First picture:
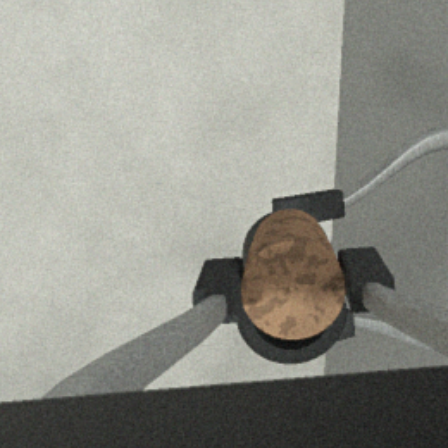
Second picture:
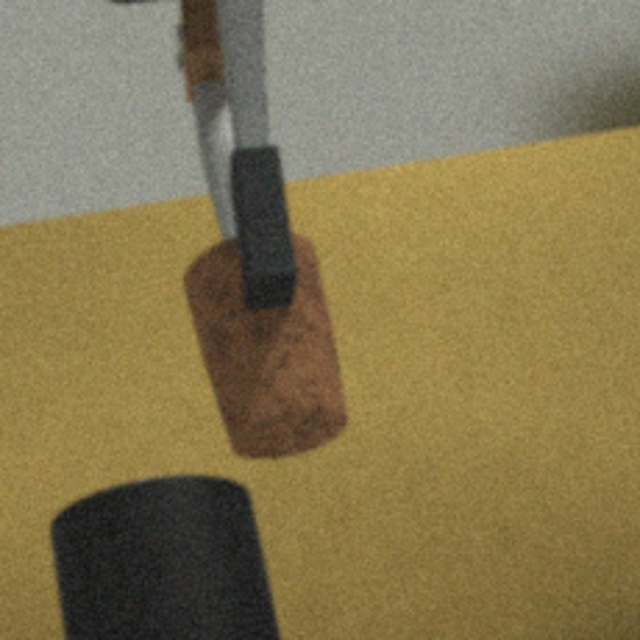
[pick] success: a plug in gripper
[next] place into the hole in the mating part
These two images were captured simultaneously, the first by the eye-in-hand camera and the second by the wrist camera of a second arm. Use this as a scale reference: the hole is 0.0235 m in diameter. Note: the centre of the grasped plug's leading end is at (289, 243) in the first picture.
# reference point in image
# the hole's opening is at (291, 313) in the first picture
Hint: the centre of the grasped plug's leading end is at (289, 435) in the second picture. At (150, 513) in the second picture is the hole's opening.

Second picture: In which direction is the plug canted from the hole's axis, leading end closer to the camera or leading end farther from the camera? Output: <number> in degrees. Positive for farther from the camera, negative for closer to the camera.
-0.5
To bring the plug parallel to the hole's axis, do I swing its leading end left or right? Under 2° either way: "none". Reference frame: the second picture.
none
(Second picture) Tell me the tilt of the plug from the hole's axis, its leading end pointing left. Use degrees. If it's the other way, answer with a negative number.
-0.6
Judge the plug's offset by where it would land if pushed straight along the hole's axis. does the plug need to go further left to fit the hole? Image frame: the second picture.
yes
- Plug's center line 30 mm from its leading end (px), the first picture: (293, 286)
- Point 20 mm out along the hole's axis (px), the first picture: (294, 345)
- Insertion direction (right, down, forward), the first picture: [-0.04, -0.17, 0.98]
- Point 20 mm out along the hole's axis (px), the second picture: (131, 404)
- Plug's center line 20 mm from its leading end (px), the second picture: (264, 331)
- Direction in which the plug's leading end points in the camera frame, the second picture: [0.17, 0.92, -0.36]
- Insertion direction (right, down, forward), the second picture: [0.16, 0.92, -0.36]
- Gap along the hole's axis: 9 mm
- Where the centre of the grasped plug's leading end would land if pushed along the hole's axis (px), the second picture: (301, 485)
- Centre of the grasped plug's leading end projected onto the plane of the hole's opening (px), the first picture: (288, 232)
